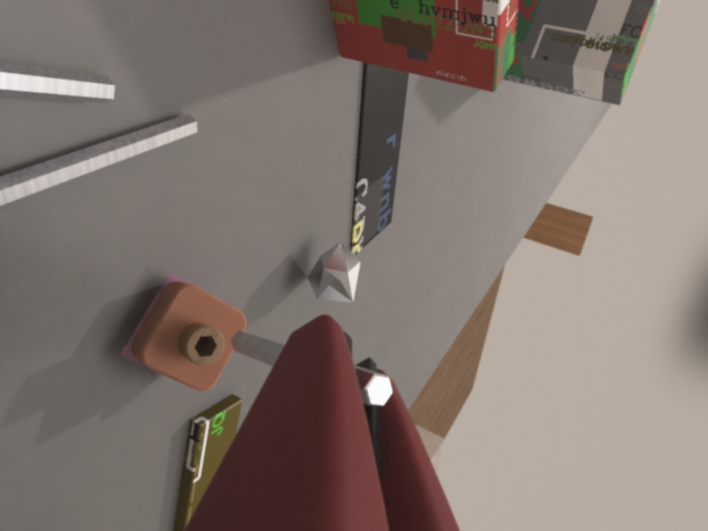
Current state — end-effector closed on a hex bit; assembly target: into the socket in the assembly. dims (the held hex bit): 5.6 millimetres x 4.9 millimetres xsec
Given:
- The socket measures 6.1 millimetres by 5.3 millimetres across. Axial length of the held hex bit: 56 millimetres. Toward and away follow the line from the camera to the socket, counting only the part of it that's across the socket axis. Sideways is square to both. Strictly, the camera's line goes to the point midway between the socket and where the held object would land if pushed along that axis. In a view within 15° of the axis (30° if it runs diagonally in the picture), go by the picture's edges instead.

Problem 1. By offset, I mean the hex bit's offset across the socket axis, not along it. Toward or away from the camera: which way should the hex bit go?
Toward the camera

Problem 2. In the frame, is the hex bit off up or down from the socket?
up

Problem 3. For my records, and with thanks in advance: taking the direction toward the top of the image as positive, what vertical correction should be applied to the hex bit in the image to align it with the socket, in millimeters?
-4.5 mm

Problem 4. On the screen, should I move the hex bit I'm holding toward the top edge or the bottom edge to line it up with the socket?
bottom

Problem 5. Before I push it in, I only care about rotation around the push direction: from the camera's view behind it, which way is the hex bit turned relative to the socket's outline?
Clockwise

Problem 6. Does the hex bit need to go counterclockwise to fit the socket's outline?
Yes
